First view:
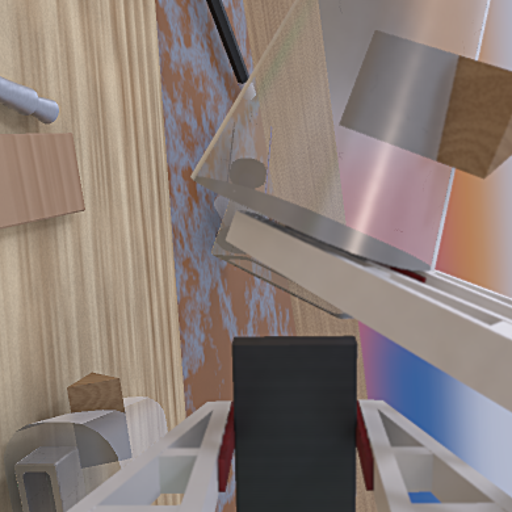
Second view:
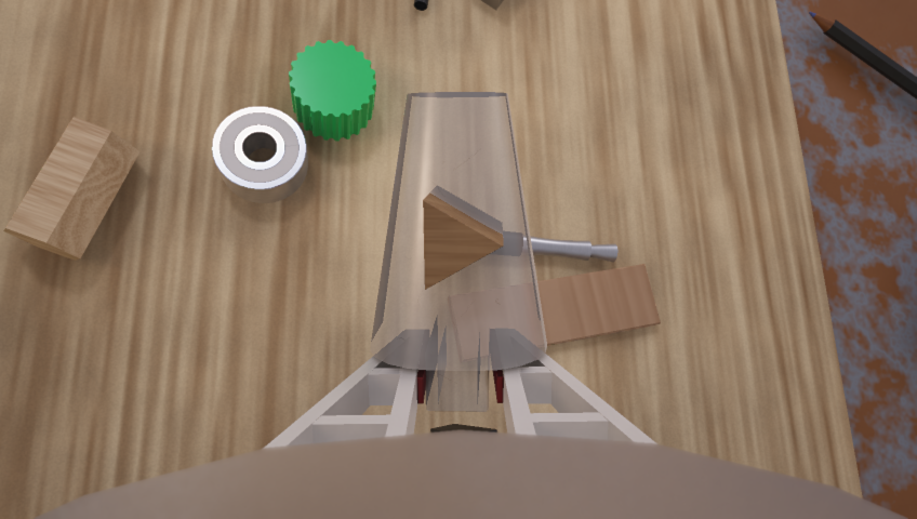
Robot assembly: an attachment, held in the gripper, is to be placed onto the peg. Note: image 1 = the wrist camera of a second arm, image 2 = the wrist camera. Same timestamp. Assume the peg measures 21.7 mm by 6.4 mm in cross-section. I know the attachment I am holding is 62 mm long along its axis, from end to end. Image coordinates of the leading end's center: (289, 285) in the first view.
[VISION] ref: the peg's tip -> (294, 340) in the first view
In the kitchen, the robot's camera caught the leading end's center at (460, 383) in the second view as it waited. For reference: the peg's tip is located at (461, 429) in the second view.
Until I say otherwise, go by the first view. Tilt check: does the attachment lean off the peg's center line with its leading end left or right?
left

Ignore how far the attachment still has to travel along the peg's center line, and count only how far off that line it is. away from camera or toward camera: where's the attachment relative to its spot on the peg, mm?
away from camera, 2 mm

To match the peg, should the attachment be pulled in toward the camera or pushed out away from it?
Pulled in

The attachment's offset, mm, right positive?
-1 mm

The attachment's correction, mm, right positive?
1 mm

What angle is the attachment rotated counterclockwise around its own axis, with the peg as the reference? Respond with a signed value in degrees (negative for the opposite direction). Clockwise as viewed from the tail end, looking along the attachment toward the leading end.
-30

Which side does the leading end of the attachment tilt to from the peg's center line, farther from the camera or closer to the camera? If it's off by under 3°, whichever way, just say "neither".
neither

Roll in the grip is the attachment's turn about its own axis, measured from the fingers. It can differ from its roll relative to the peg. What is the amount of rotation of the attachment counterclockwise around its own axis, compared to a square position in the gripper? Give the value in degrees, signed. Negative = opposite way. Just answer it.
-4
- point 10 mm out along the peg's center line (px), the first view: (294, 284)
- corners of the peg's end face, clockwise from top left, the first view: (234, 336), (354, 335), (357, 344), (231, 345)
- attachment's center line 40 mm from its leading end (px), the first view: (376, 60)
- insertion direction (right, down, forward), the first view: [0.01, 0.98, 0.21]
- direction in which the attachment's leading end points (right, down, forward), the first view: [-0.35, 0.91, 0.23]
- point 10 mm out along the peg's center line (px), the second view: (455, 382)
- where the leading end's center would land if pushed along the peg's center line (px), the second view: (467, 427)
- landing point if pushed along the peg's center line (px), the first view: (289, 338)
